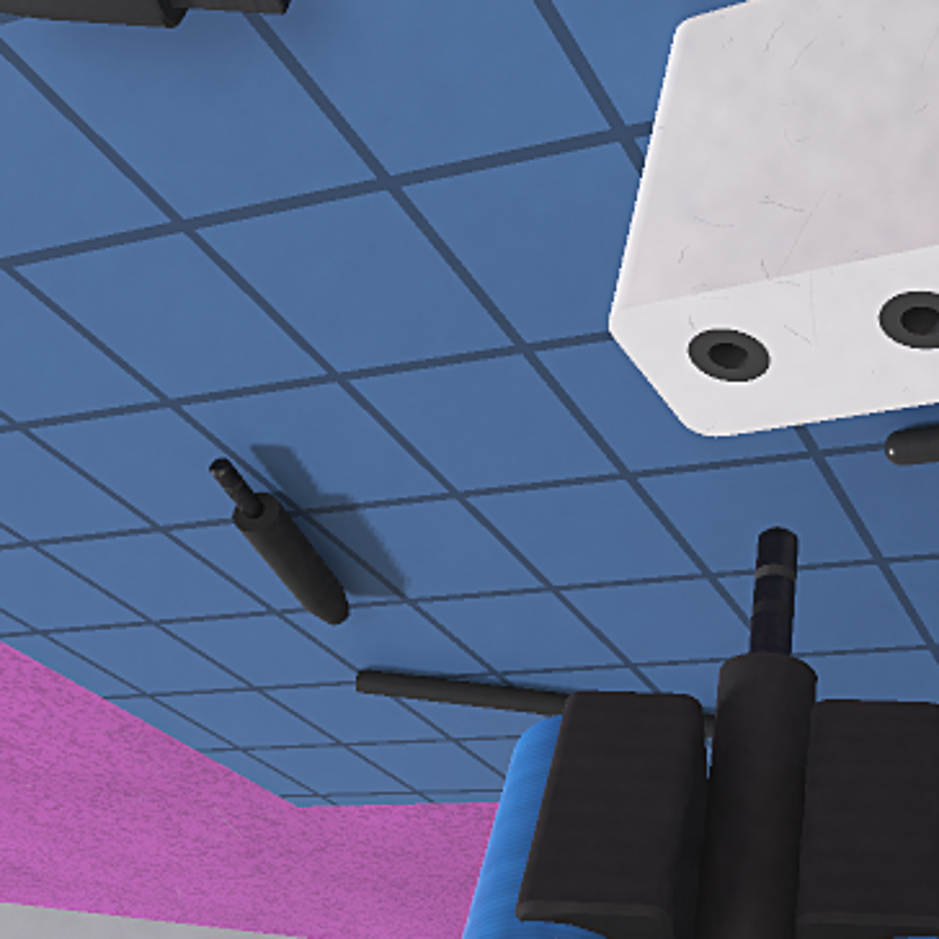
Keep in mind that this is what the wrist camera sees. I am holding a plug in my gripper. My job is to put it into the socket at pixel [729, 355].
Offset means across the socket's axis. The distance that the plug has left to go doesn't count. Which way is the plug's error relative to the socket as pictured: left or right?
Right
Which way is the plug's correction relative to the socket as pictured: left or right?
Left
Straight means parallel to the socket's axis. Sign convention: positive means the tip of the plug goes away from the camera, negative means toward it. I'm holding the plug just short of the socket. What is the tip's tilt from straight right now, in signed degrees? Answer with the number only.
4
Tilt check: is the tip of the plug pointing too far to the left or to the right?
left
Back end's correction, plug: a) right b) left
b
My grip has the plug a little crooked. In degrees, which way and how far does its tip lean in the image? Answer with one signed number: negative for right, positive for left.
3°
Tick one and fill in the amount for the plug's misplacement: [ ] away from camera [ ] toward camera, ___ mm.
Toward camera, 1.7 mm
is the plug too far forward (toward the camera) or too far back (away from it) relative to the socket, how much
too far forward, 1.7 mm
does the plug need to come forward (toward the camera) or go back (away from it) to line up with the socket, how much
back, 1.7 mm
